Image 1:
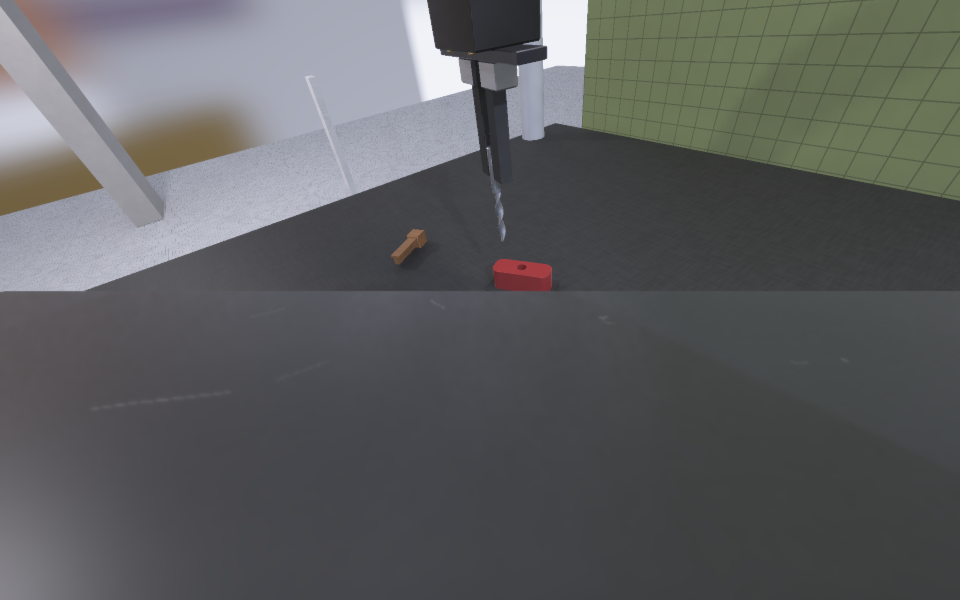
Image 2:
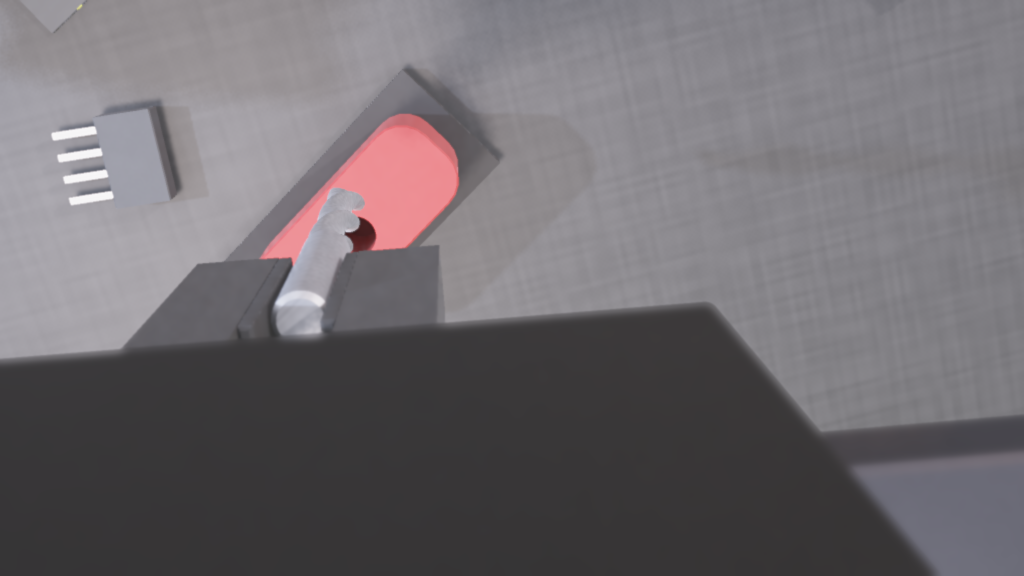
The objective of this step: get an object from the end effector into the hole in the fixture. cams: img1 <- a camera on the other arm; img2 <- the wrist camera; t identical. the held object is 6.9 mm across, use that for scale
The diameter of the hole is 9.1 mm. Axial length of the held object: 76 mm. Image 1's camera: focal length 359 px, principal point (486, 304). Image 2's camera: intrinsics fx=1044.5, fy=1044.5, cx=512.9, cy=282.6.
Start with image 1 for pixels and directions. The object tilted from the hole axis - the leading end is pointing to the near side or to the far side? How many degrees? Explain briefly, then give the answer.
If it were straight, the object would be seen about 60° from end-on
It's seen about 61° from end-on
Its rear end leans 61 - 60 = 1° to the far side, so its leading end points to the near side
Answer: Near side, 1 degree
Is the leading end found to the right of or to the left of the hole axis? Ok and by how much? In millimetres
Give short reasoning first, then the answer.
Leading end at (502, 239), hole at (521, 267)
Gap along the axis ≈ 33.1 mm
Pushed straight in, it lands at (506, 271)
Its miss has a component of 15.9 px left
Scale that way ≈ 1.09 px/mm
Offset = 15.9 / 1.09 = 14.6 mm
Answer: Left, 14.6 mm
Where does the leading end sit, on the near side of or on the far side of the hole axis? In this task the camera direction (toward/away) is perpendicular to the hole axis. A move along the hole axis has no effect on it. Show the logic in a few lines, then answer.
Image 1: leading end at (502, 239), hole at (521, 267)
Image 2: leading end at (346, 199), hole at (355, 236)
Let g be the gap along the axis, d the offset away from image 1's camera, and s the offset to the right in image 1
s ≈ -14.5 mm
In image 1 it looks 24.7 mm out along the axis: 0.82 g + 0.57 d + 0.02 s = 24.7
In image 2 it looks -3.8 mm across the axis (right is positive): 1.0 d - 0.02 s = -3.8
Solving: g = 33.3 mm, d = -4.1 mm
Answer: Near side
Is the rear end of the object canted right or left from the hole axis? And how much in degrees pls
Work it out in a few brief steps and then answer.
Leading end at (502, 239)
50 mm back along its center line: (495, 182)
If it were straight, that would be at (497, 182)
The difference has a component of 1.6 px left
At about 1.31 px/mm, that's 1.6 / 1.31 = 1.2 mm
Its rear end leans asin(1.2 / 50) = 1° that way, so its leading end points right
Answer: Left, 1 degree
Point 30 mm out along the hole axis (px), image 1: (519, 238)
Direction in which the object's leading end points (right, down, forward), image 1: [0.14, 0.76, 0.63]
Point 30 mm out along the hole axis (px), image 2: (342, 273)
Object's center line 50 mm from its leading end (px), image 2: (322, 265)
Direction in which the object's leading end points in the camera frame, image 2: [-0.08, -0.26, 0.96]
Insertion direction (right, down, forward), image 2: [-0.06, -0.28, 0.96]
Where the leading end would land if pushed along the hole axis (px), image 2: (361, 168)
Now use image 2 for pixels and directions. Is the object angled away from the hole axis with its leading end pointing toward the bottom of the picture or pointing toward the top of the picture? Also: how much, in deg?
Down, 1 degree
